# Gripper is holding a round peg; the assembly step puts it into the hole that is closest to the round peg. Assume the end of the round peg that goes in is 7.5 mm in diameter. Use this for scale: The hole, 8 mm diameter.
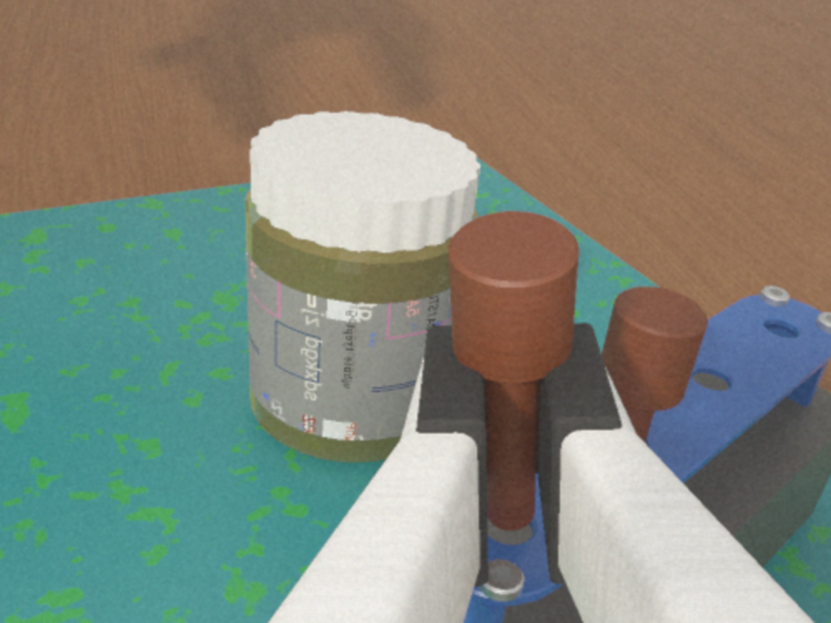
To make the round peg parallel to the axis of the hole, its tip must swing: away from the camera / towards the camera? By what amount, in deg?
Towards, 9 deg
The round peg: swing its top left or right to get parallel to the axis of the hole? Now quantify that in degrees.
Right, 7 deg
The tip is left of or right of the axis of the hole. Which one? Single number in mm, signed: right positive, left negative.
0.0
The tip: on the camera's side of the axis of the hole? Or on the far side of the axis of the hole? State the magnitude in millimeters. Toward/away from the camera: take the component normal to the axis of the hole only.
0.0 mm
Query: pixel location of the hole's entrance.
x=509, y=523
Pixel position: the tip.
x=510, y=515
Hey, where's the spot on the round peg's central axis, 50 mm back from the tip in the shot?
x=513, y=249
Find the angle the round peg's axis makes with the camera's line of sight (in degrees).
38 deg
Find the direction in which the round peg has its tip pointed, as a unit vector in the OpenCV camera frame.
[0.01, 0.73, 0.68]
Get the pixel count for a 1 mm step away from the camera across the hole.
4.5
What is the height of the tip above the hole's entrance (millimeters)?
1.7 mm
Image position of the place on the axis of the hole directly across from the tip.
x=510, y=515
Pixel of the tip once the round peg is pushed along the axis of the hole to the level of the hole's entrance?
x=509, y=523
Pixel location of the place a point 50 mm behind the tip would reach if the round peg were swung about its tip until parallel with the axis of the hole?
x=570, y=225
